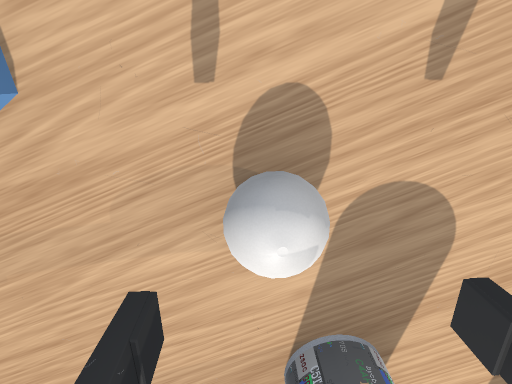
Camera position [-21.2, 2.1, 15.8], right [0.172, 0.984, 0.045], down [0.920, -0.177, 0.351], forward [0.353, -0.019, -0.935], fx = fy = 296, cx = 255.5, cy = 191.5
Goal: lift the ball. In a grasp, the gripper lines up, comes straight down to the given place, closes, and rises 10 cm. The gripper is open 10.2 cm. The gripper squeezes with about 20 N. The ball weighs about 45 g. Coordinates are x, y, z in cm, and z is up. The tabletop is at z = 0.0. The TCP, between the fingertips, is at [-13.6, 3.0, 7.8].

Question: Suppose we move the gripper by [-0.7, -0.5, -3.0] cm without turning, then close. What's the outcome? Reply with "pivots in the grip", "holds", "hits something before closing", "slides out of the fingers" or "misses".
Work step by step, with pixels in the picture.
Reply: Open fingertips: [162, 252] and [397, 244]
Their height above the table: 4.8 cm
Way in: clear.
The fingers overlap it by 0.4 cm from their tips.
They meet a corner or a slope.
That's too steep for friction to hold.
Answer: slides out of the fingers

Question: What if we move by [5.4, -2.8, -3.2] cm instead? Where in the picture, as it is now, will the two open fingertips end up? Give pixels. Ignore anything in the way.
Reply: [153, 360] and [352, 351]

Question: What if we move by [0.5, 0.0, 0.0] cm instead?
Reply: [164, 325] and [454, 312]

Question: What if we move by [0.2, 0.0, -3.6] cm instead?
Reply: [182, 259] and [403, 251]

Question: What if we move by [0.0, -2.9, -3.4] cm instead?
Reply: [117, 270] and [343, 262]

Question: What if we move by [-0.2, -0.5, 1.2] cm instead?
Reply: [132, 343] and [467, 328]

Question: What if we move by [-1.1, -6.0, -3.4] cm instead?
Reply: [38, 262] and [271, 253]
